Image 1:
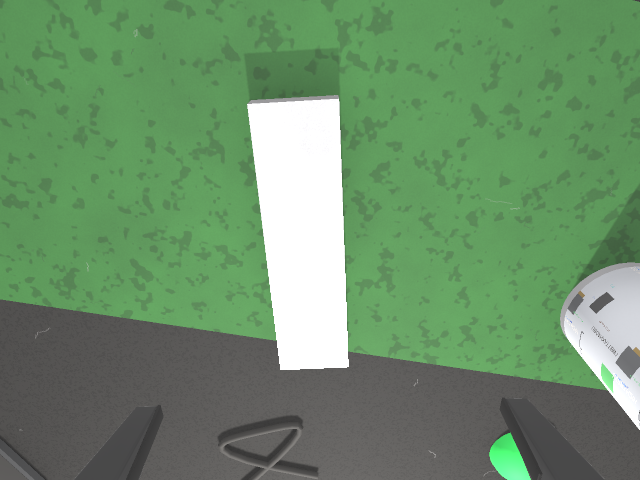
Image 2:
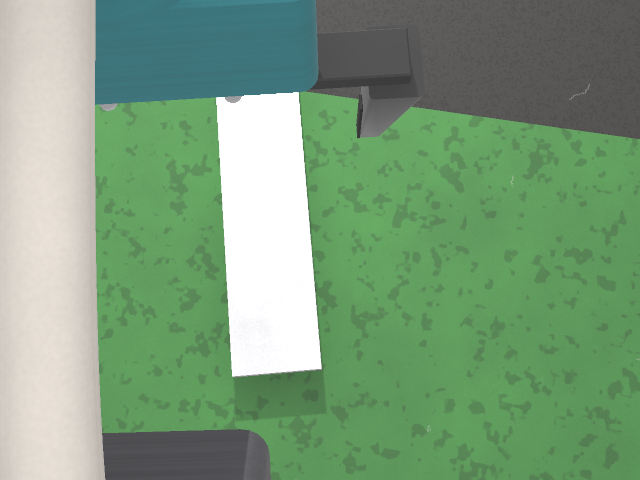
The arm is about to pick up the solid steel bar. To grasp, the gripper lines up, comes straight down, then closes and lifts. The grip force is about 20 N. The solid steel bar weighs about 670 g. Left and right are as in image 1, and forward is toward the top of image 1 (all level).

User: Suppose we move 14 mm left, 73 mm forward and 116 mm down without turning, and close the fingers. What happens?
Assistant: It swings in the fingers, since they grip too far from its center of mass.

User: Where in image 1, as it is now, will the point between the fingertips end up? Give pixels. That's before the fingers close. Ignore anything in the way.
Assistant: (297, 108)

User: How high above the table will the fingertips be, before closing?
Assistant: 7 mm
